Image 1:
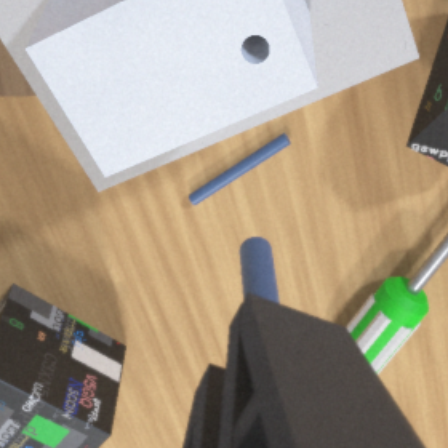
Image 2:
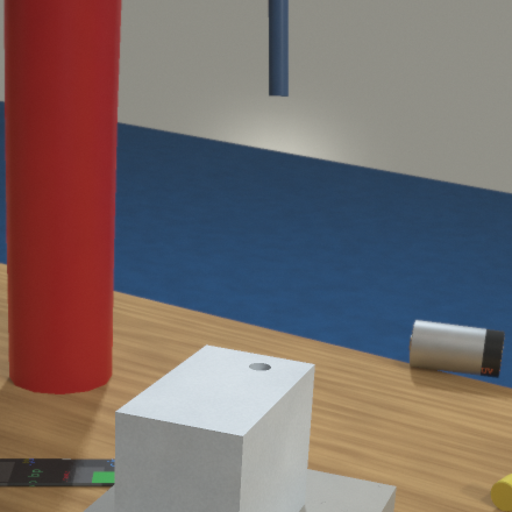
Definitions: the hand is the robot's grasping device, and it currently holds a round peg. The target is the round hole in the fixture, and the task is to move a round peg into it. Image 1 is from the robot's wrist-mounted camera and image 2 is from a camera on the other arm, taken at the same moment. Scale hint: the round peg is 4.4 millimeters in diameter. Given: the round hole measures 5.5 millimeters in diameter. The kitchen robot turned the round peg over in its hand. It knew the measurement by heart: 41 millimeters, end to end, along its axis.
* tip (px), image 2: (278, 96)
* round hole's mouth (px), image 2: (260, 366)
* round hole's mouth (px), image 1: (255, 49)
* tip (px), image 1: (255, 251)
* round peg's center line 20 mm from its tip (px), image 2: (278, 4)
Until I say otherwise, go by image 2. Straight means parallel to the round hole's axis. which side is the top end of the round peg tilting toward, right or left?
left
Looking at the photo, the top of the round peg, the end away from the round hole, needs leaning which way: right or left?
right
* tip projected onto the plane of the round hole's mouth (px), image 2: (263, 367)
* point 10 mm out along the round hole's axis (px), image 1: (255, 71)
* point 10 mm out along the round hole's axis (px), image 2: (262, 328)
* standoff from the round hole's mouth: 6.64 cm
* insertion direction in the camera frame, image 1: [0.00, -0.70, 0.71]
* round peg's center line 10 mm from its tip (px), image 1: (259, 286)
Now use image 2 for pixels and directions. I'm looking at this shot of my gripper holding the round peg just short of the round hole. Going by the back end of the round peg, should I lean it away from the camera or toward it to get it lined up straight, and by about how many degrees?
Toward the camera, 8°
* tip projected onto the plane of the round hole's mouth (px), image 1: (257, 53)
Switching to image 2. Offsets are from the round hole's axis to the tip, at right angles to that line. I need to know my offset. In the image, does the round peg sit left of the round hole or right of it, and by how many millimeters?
Right of it, 0.8 mm
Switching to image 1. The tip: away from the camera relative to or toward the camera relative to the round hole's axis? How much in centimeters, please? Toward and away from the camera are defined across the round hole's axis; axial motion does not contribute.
away, 0.07 cm
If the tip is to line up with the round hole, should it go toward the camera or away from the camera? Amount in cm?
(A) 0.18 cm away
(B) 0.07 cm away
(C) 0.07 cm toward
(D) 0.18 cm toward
C
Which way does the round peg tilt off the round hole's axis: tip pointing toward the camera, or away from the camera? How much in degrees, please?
away, 8 degrees
